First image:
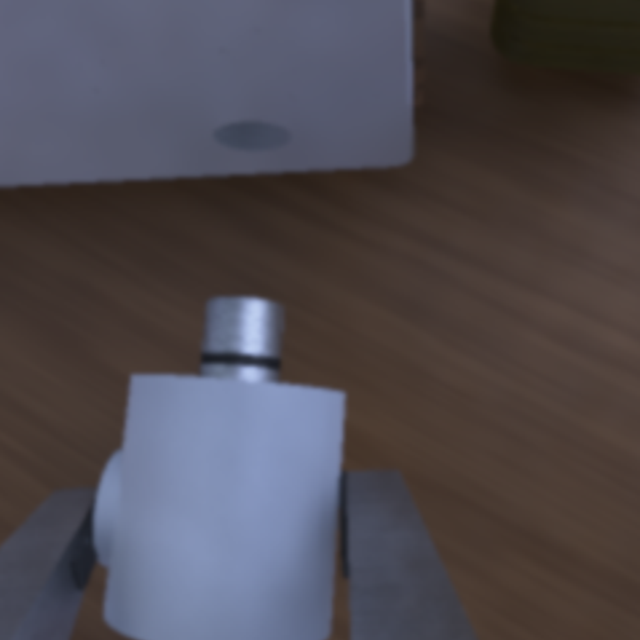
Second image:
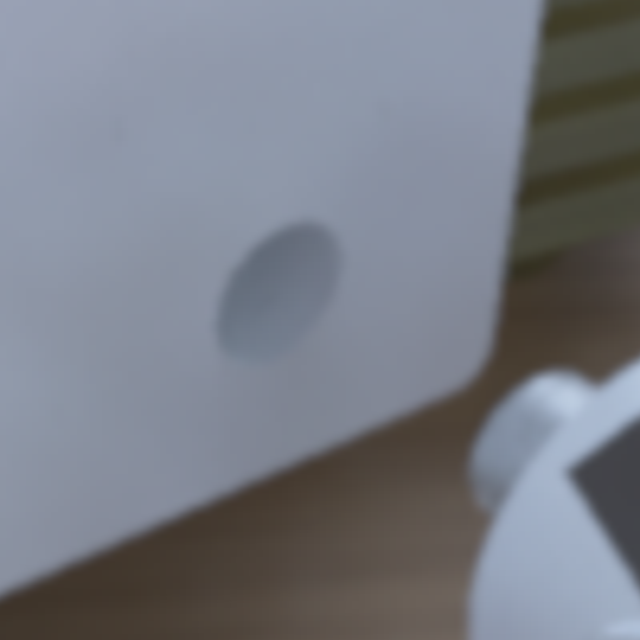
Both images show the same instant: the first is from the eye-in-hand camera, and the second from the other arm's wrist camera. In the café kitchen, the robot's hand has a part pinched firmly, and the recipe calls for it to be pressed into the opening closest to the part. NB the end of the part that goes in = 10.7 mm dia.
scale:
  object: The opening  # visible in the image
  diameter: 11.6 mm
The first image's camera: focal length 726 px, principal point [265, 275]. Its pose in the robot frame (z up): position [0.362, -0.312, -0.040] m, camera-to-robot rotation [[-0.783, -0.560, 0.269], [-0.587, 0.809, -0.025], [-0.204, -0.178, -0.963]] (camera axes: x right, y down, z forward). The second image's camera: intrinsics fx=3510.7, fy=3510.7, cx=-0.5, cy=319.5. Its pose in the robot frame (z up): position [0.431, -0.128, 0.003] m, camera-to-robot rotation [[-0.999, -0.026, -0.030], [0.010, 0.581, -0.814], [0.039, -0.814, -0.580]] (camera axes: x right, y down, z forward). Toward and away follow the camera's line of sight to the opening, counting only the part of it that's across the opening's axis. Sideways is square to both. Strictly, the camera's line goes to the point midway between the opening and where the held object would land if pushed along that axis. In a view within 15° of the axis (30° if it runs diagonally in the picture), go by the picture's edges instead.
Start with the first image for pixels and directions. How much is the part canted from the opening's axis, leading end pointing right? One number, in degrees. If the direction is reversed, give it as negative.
4
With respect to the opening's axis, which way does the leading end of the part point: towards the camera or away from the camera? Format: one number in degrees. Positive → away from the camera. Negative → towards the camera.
1
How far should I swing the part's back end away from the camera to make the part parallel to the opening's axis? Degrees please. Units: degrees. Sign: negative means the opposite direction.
1
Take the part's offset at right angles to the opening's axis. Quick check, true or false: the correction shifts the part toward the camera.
False
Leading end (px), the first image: [245, 303]
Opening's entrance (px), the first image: [252, 137]
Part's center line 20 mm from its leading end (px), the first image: [232, 454]
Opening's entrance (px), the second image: [279, 294]
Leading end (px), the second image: [531, 442]
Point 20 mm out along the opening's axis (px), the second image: [472, 438]
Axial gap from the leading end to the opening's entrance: 25.0 mm
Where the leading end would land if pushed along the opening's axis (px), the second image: [284, 260]
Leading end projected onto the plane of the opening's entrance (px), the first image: [249, 129]
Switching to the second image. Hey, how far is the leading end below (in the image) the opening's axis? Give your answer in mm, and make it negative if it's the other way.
-2.1
